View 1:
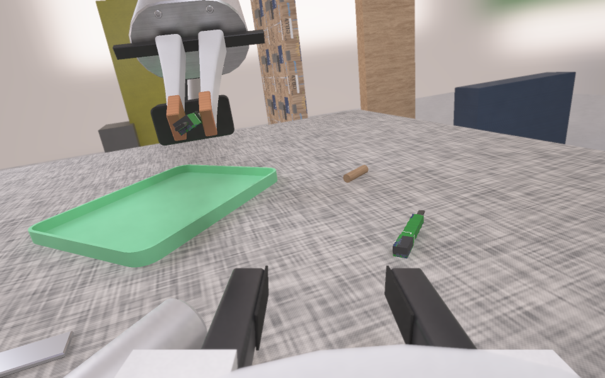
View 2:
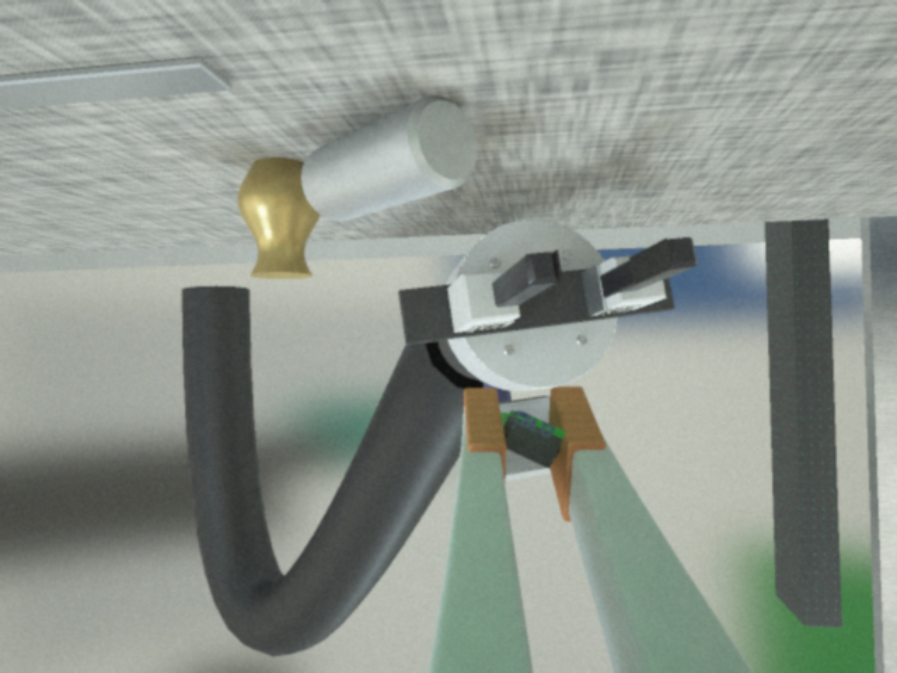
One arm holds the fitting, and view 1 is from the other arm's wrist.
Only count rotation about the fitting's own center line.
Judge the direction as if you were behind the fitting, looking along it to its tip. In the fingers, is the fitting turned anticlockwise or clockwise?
clockwise

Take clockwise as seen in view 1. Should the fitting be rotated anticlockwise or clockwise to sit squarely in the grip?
clockwise
